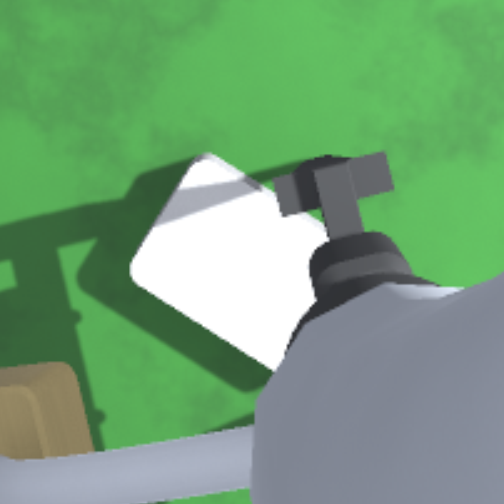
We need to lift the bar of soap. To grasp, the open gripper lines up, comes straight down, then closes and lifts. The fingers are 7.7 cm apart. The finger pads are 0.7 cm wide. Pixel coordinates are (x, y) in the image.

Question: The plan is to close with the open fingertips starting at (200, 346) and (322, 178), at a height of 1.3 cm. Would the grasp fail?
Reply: No
